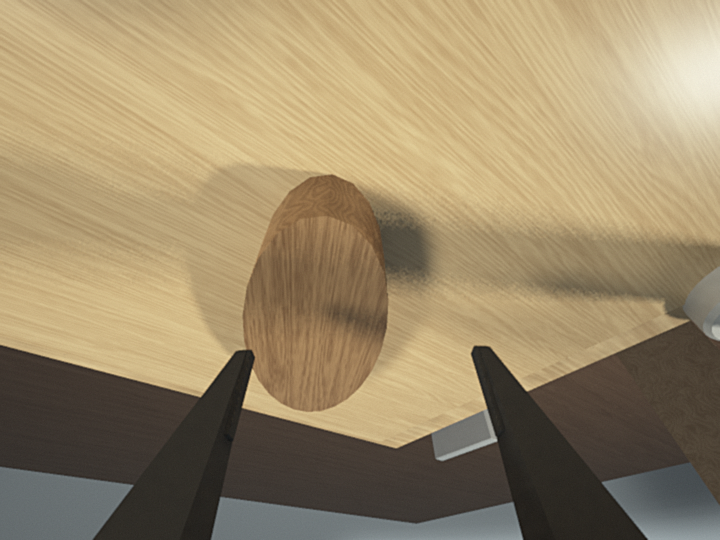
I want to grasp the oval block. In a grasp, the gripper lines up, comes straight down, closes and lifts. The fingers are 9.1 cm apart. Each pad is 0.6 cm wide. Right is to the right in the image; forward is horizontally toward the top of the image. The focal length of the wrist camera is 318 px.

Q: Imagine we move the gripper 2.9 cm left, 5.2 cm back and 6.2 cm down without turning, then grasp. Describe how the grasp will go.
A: It's held firmly, and lifts cleanly.
